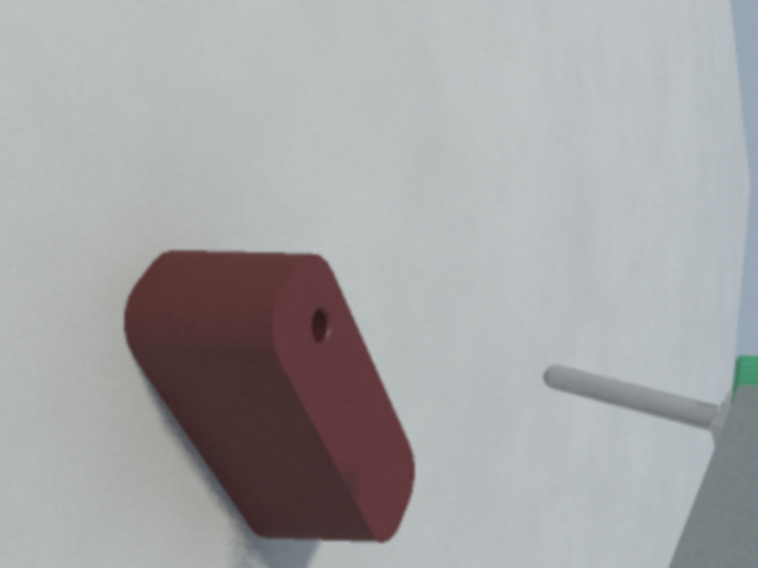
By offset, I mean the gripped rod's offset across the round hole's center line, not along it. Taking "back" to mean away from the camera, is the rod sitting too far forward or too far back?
too far forward
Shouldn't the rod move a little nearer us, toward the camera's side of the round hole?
No
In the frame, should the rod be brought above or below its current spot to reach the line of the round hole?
Above
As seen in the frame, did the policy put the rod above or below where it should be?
Below
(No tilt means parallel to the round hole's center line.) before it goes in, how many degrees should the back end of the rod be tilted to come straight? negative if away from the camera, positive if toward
-19°
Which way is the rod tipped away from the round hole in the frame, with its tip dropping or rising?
rising
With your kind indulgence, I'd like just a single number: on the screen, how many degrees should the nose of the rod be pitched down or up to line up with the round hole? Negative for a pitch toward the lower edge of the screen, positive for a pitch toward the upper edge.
-11°
